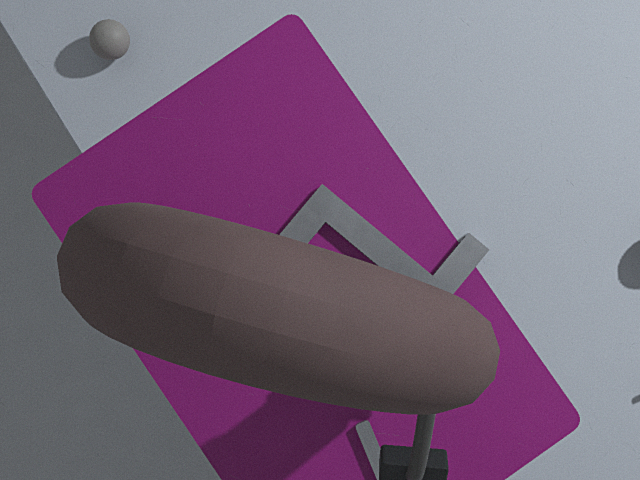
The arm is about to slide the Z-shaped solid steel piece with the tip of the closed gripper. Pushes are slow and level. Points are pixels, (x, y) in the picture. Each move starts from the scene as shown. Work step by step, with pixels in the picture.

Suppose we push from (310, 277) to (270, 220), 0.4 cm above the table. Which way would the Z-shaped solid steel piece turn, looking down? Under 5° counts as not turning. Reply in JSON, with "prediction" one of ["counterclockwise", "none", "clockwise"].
Center of mass: (378, 249)
Looking along the push, its line passes 7.2 cm left of the center of mass.
Pushing on the left turns it clockwise.
Answer: {"prediction": "clockwise"}

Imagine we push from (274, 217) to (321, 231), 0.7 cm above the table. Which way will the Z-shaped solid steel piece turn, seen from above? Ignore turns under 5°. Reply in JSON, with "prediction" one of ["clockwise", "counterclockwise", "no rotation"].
Center of mass: (378, 249)
Looking along the push, its line passes 0.1 cm right of the center of mass.
That leaves almost no lever to turn it.
Answer: {"prediction": "no rotation"}

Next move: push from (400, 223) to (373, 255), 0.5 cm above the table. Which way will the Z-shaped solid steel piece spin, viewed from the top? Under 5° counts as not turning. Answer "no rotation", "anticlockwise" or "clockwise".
Center of mass: (378, 249)
The line of the push goes through the center of mass.
That leaves almost no lever to turn it.
Answer: no rotation

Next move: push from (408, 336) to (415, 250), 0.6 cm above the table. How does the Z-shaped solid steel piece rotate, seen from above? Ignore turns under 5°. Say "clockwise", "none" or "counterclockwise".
Center of mass: (378, 249)
Looking along the push, its line passes 3.7 cm right of the center of mass.
Pushing on the right turns it counterclockwise.
Answer: counterclockwise

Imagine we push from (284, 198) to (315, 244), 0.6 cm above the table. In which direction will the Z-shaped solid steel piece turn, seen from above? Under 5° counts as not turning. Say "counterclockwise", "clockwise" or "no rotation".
Center of mass: (378, 249)
Looking along the push, its line passes 5.0 cm right of the center of mass.
Pushing on the right turns it counterclockwise.
Answer: counterclockwise

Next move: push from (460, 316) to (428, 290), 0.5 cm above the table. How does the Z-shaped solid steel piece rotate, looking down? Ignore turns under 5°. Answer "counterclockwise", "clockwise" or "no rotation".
Center of mass: (378, 249)
The line of the push goes through the center of mass.
That leaves almost no lever to turn it.
Answer: no rotation
